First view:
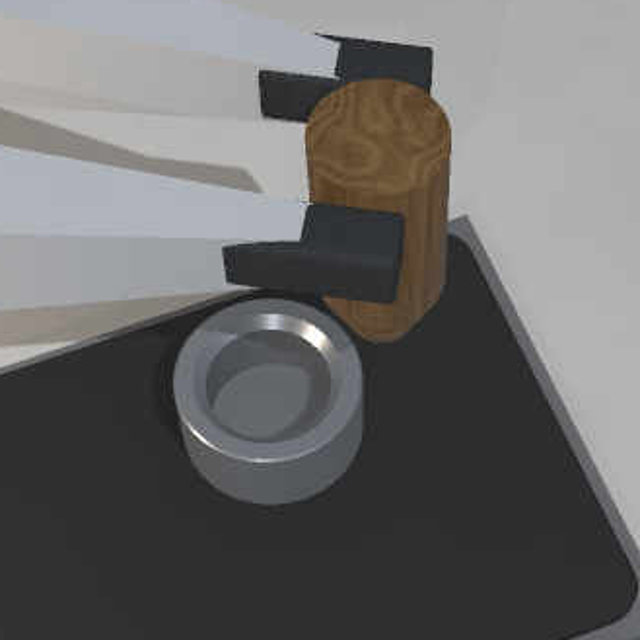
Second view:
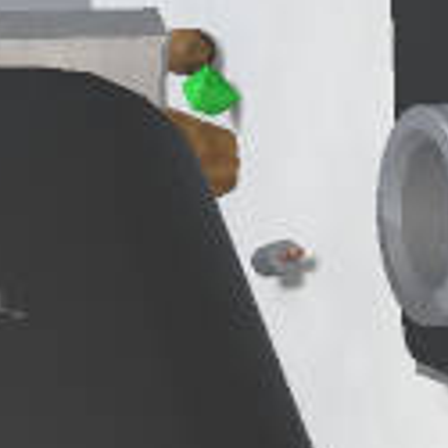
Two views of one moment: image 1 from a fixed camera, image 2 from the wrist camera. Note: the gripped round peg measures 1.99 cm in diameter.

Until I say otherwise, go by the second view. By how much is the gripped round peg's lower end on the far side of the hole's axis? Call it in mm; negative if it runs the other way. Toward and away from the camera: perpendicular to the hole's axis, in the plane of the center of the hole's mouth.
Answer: 18

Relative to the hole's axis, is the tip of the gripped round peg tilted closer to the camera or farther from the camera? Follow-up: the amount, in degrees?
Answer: 1° farther
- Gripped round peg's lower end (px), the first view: (381, 315)
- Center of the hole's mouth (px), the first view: (267, 377)
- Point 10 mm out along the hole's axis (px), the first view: (264, 346)
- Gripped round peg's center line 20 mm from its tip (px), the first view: (380, 241)
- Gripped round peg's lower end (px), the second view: (231, 160)
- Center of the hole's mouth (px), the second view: (416, 215)
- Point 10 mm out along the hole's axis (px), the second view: (350, 217)
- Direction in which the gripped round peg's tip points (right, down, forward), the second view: [1.00, -0.03, 0.03]
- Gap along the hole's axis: 24 mm
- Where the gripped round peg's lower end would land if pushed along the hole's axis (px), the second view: (372, 157)
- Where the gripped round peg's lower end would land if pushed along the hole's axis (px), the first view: (381, 390)

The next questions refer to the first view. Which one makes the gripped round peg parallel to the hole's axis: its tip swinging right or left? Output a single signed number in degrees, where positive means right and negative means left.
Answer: -1

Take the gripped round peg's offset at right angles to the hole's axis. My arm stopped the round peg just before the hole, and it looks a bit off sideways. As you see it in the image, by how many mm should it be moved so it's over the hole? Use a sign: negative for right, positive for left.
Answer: +20 mm
